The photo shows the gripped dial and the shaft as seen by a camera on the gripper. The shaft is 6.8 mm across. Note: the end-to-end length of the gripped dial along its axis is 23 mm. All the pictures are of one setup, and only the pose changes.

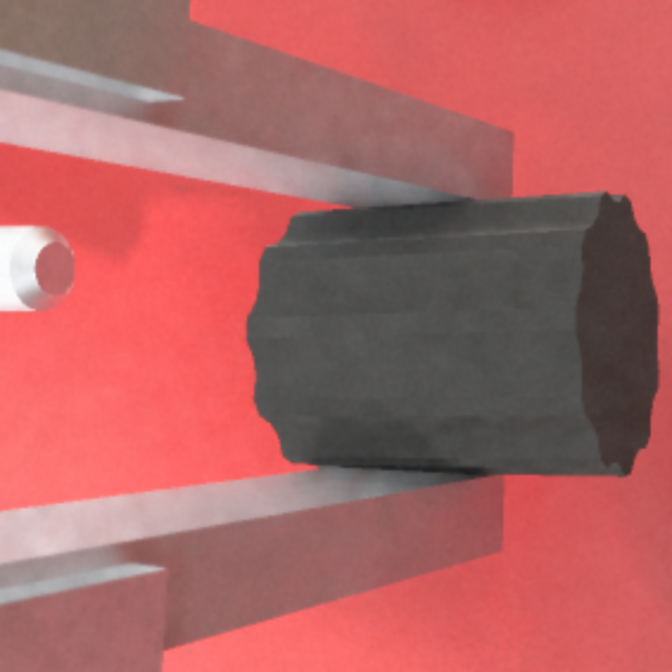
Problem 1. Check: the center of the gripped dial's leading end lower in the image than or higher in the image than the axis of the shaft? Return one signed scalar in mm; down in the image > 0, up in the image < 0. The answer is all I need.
5
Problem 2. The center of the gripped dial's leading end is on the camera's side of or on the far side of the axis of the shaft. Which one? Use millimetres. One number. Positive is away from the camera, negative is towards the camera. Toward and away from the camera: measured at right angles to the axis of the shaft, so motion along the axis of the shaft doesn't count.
1
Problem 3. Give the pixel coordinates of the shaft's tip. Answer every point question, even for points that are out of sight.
(55,268)
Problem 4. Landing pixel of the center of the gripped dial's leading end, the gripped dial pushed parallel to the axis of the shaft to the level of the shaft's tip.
(60,333)

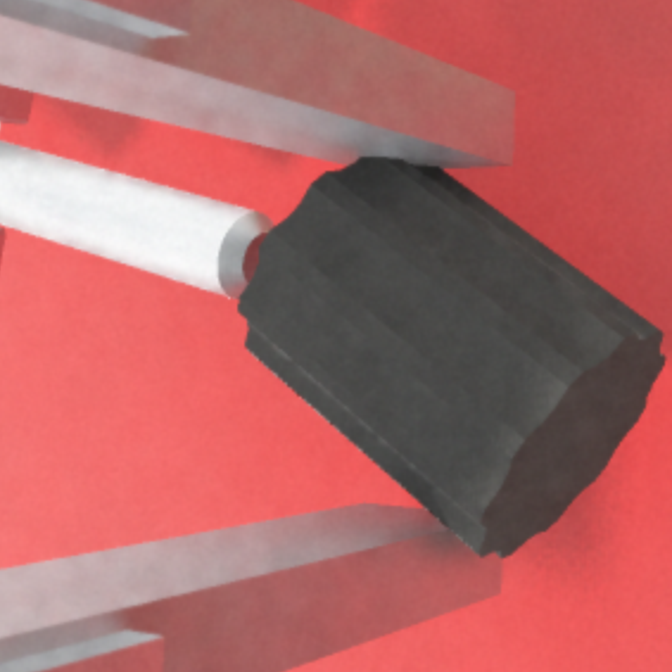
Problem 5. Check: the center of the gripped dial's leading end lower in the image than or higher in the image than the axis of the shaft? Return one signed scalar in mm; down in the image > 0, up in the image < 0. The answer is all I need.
-2
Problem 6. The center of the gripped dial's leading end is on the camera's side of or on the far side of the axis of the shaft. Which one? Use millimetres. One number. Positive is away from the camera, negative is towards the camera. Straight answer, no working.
0
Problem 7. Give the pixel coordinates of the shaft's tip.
(261,259)
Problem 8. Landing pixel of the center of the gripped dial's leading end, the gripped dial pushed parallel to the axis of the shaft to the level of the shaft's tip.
(266,234)

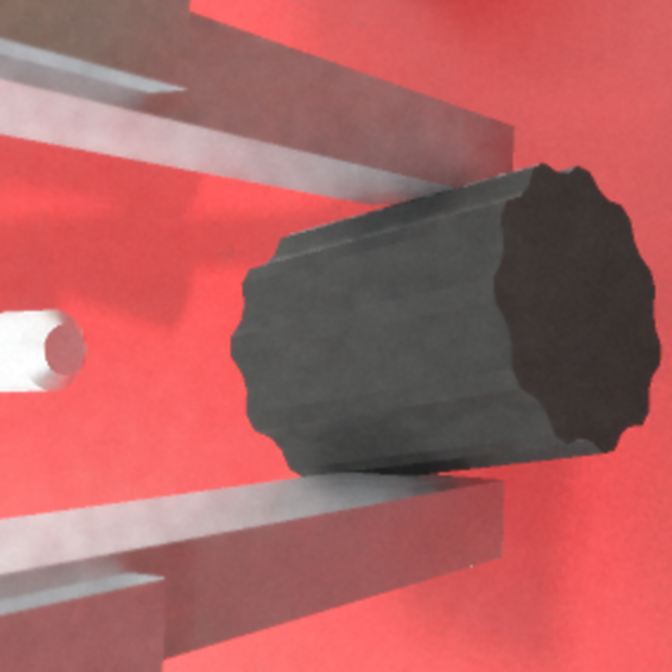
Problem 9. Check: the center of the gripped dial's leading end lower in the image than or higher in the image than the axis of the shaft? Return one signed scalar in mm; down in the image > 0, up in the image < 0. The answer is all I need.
1
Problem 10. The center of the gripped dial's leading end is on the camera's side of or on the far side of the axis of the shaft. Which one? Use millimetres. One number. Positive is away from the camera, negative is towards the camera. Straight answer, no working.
1
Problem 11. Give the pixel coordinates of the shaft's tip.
(64,349)
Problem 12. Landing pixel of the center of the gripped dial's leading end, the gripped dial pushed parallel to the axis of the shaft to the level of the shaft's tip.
(72,363)
